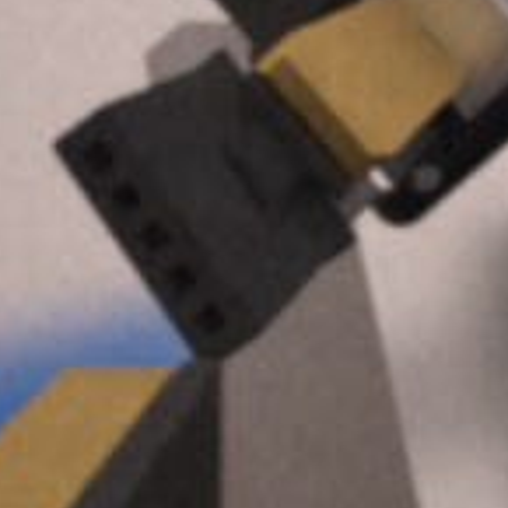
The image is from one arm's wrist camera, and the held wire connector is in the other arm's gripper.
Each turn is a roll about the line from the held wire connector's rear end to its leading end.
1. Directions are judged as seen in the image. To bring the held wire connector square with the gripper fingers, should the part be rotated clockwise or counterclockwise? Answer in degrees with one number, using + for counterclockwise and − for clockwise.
6
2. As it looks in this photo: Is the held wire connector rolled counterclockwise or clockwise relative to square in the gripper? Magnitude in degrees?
Clockwise, 6°
